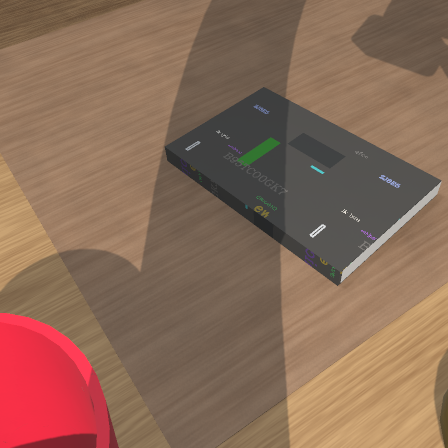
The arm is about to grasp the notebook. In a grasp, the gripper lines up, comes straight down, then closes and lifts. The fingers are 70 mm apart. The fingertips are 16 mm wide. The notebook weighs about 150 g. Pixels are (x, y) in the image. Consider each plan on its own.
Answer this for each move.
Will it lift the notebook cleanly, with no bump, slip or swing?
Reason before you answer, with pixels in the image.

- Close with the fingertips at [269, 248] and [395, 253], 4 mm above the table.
Way in: clear.
The fingers overlap it by 8 mm from their tips.
They meet a corner or a slope.
That's too steep for friction to hold.
Answer: No.

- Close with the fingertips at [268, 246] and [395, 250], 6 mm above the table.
Way in: clear.
The fingers overlap it by 7 mm from their tips.
They meet a corner or a slope.
That's too steep for friction to hold.
Answer: No.
